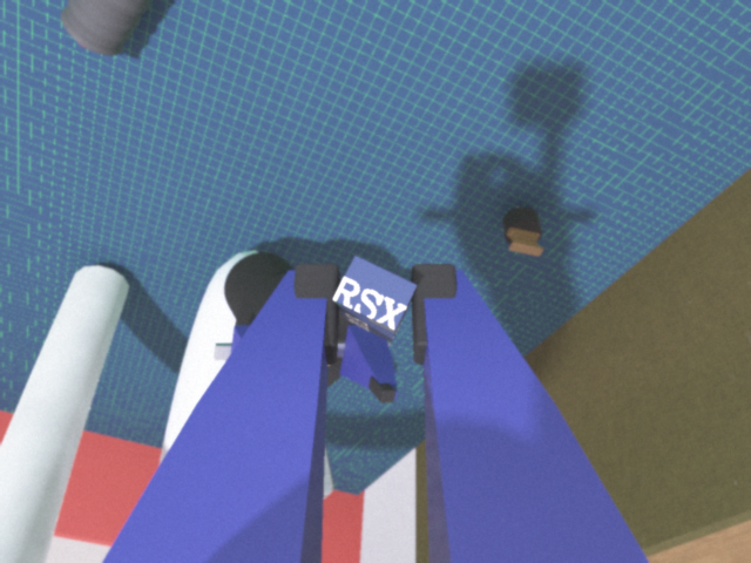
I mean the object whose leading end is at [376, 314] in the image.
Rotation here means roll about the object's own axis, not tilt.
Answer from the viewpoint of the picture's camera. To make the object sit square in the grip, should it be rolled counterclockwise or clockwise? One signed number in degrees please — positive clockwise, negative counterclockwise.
-26
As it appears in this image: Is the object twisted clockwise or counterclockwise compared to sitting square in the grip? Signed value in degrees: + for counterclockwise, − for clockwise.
-26
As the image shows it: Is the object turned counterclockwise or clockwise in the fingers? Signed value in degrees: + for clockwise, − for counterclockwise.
26
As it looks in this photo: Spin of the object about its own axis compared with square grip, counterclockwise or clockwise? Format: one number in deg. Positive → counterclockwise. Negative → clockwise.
-26
